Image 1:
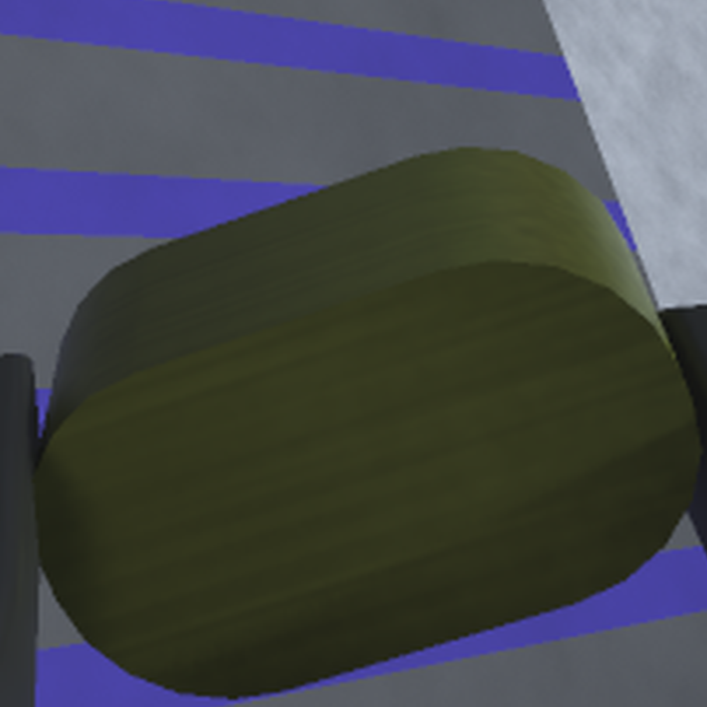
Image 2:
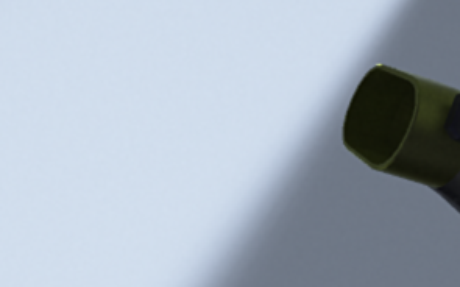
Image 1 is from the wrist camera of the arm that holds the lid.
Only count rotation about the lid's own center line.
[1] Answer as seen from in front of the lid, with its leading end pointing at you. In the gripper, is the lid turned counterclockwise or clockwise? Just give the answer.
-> clockwise
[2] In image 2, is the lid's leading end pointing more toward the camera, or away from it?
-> toward
